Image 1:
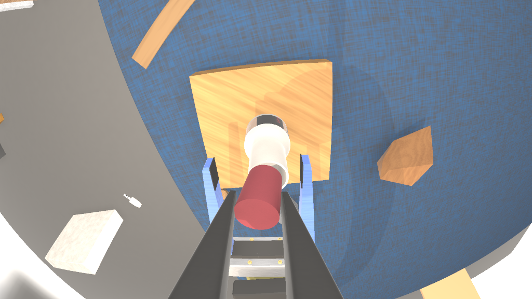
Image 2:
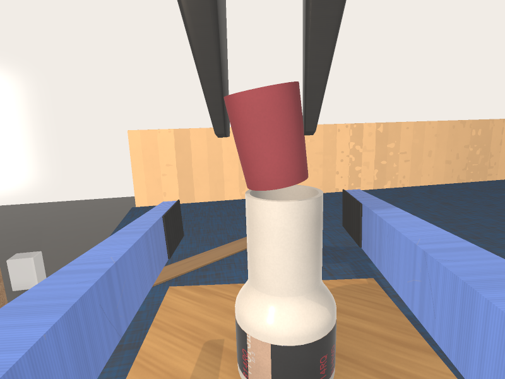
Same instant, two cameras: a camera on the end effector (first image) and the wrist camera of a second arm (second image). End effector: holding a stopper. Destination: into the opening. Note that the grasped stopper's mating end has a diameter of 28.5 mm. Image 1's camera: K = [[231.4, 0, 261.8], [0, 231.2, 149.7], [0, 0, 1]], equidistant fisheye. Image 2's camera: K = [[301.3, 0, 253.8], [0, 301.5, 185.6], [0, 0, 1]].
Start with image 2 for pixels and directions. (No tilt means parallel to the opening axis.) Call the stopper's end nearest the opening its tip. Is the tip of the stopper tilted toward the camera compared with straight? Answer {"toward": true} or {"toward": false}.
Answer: {"toward": false}
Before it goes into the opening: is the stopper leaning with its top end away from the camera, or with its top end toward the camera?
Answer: toward
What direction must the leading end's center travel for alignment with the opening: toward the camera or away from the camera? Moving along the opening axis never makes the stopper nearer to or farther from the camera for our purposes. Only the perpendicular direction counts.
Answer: Toward
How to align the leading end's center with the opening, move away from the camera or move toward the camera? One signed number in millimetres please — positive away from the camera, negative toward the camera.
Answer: -2.5
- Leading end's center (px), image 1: (265, 178)
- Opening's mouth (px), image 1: (268, 177)
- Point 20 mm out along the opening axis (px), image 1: (268, 194)
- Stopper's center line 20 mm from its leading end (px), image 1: (260, 196)
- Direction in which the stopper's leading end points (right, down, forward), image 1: [0.16, -0.54, 0.83]
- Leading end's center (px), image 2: (277, 181)
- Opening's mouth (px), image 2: (283, 192)
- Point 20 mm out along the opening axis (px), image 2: (283, 144)
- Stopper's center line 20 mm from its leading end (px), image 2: (268, 134)
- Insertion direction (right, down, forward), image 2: [0.03, 0.98, 0.20]
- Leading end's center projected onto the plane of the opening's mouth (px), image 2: (277, 190)
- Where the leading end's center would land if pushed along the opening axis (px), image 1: (265, 175)
